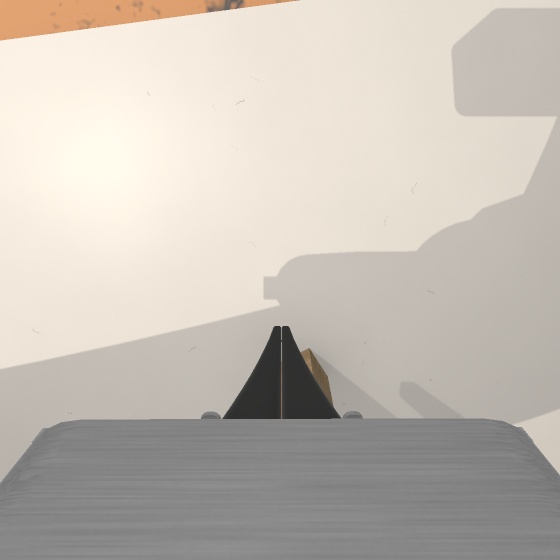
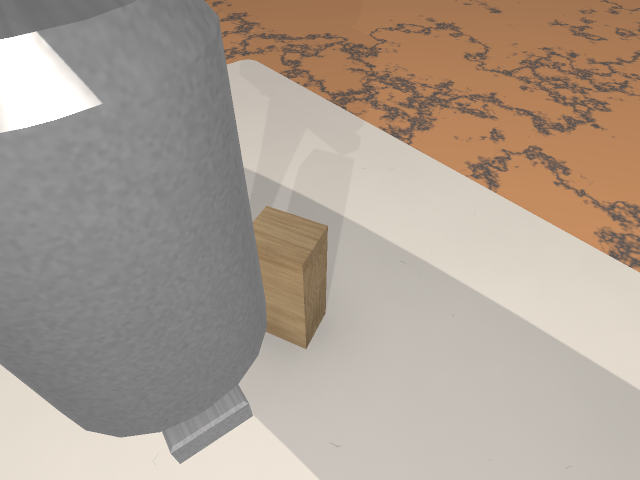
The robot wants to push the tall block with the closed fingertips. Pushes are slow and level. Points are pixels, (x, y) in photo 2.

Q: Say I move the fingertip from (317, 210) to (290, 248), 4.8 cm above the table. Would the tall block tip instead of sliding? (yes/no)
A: yes
